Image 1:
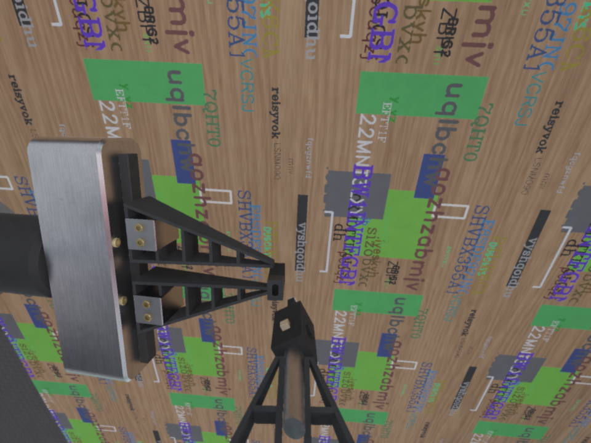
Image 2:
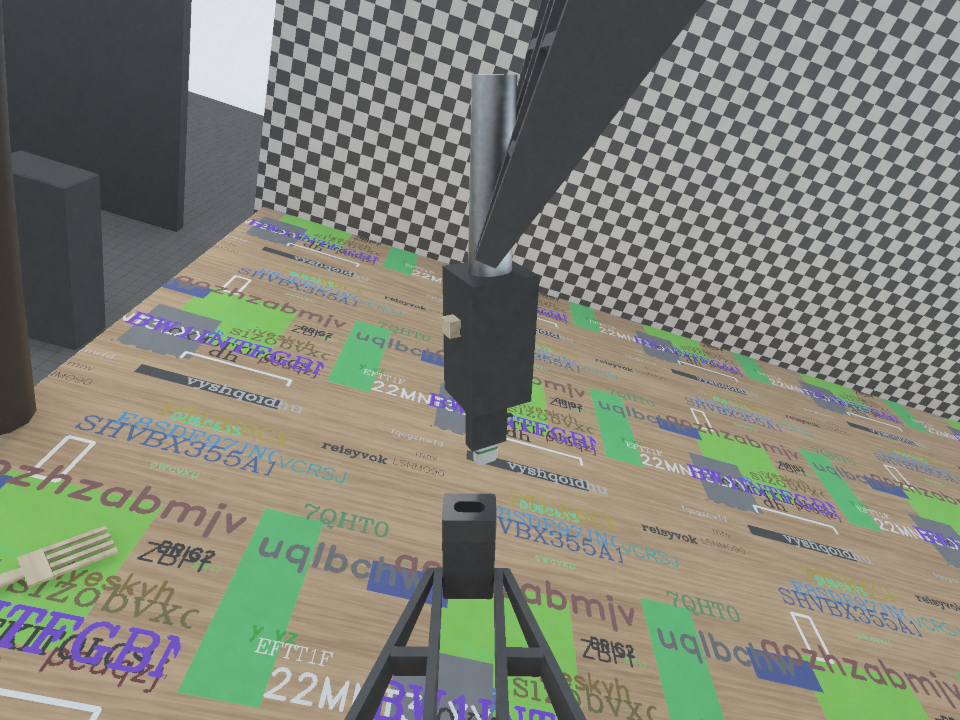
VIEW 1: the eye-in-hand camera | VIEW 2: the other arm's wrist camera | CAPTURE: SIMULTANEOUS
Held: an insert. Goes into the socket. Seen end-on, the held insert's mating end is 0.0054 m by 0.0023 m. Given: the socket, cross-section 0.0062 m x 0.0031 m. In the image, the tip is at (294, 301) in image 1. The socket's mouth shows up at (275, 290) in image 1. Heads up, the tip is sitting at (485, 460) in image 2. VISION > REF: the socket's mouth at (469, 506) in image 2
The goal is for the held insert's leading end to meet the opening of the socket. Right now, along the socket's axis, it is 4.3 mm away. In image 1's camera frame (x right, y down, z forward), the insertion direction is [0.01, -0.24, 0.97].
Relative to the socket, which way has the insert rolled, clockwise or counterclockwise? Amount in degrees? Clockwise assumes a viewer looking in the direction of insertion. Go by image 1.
Counterclockwise, 28°
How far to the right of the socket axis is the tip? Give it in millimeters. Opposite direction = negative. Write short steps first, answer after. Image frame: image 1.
Tip at (294, 301), socket at (275, 290)
Gap along the axis ≈ 4.3 mm
Pushed straight in, it lands at (294, 296)
Its miss has a component of 19.9 px right
Scale that way ≈ 2.03 px/mm
Offset = 19.9 / 2.03 = 9.8 mm
So: +9.8
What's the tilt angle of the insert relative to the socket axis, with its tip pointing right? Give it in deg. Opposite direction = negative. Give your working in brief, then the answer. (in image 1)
Tip at (294, 301)
50 mm back along its center line: (294, 369)
If it were straight, that would be at (292, 369)
The difference has a component of 1.4 px right
At about 2.93 px/mm, that's 1.4 / 2.93 = 0.5 mm
Its back end leans asin(0.5 / 50) = 1° that way, so its tip points left
So: -1
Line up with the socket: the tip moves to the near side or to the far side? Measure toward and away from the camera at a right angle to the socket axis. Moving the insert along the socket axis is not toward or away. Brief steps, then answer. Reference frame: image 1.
Image 1: tip at (294, 301), socket at (275, 290)
Image 2: tip at (485, 460), socket at (469, 506)
Let g be the gap along the axis, d the offset away from image 1's camera, and s the offset to the right in image 1
s ≈ 9.8 mm
In image 1 it looks 3.7 mm out along the axis: 0.43 g + 0.9 d - 0.06 s = 3.7
In image 2 it looks 9.7 mm out along the axis: 0.73 g - 0.05 d + 0.68 s = 9.7
Solving: g = 4.3 mm, d = 2.7 mm
So: Near side
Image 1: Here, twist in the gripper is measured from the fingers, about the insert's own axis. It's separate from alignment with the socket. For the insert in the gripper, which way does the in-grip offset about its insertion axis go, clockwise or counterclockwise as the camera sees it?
counterclockwise
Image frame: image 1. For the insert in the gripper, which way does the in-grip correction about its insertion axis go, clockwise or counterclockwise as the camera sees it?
clockwise
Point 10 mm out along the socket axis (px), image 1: (273, 299)
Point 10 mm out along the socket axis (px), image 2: (470, 468)
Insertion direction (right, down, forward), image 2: [-0.02, 0.88, 0.47]
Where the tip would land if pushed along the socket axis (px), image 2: (484, 476)
